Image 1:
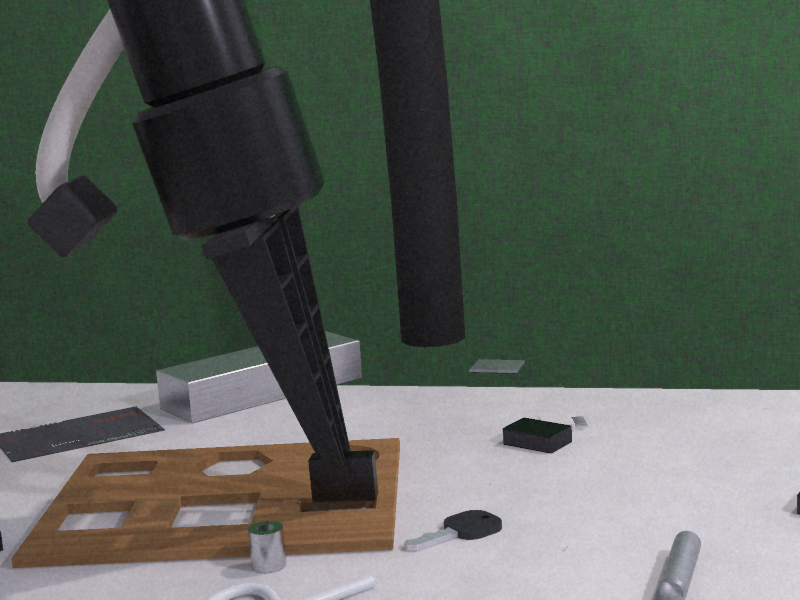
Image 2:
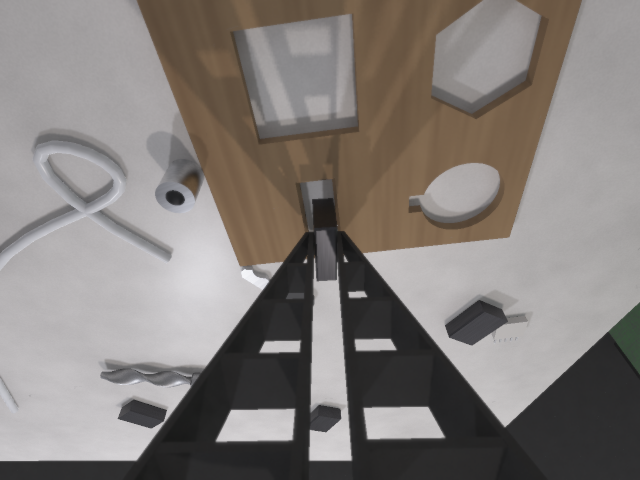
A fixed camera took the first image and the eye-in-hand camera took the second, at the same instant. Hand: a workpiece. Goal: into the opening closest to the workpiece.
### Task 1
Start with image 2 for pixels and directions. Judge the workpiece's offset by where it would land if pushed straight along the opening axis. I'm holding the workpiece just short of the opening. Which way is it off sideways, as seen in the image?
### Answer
Right.
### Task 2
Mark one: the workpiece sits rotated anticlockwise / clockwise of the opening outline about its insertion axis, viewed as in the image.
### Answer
clockwise
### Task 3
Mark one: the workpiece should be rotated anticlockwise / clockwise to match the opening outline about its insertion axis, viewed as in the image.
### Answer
anticlockwise
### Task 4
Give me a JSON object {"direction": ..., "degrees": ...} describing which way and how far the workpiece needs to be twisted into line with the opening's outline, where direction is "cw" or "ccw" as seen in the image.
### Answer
{"direction": "ccw", "degrees": 6}
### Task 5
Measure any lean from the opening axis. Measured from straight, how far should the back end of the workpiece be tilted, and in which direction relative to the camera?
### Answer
2°, away from the camera
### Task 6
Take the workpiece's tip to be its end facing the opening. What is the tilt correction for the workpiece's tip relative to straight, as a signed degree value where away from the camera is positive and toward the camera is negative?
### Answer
-2°
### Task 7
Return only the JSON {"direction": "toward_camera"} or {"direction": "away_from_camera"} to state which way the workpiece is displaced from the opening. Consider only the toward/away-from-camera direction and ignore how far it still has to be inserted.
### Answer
{"direction": "away_from_camera"}
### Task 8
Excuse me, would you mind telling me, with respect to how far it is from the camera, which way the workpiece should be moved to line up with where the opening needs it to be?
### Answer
Nearer the camera
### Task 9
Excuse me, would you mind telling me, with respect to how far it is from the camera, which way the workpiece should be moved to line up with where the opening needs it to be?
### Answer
Nearer the camera
